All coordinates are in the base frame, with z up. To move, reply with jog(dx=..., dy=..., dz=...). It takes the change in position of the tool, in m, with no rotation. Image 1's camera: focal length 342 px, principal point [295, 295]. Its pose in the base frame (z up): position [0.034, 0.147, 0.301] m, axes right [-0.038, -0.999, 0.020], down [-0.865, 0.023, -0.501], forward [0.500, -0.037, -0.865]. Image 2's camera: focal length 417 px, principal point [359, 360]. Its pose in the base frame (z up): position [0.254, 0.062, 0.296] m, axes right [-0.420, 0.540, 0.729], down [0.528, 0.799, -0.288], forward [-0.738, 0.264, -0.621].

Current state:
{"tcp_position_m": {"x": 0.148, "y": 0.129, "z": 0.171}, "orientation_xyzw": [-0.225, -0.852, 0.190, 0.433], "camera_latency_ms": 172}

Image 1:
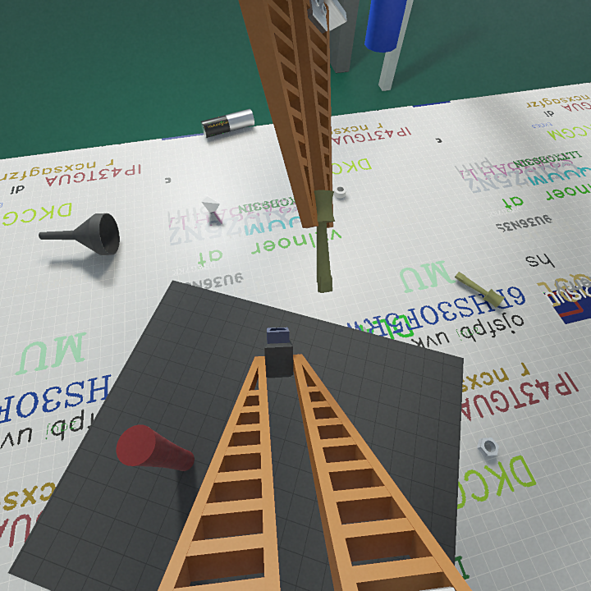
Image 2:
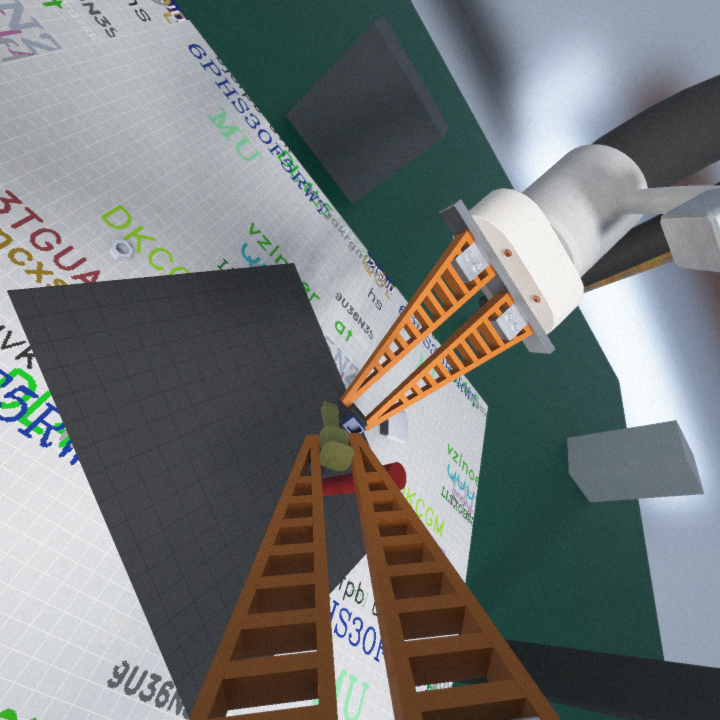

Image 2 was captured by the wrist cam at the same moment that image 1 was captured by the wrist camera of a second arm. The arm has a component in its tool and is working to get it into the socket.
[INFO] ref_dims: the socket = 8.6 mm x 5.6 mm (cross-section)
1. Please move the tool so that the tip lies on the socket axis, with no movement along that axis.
jog(dx=-0.001, dy=0.024, dz=0.001)
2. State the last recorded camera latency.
172 ms
